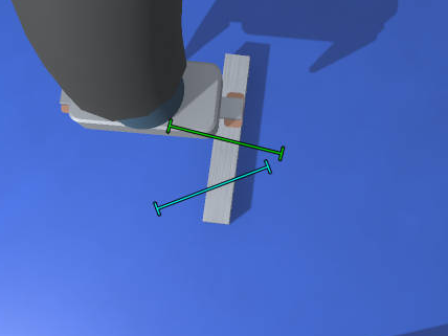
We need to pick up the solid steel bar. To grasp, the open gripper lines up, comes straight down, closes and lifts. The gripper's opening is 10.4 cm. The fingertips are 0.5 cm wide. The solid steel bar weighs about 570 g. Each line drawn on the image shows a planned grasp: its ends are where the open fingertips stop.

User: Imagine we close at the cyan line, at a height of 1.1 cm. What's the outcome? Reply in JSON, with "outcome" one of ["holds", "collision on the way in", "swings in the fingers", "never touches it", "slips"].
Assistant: {"outcome": "swings in the fingers"}
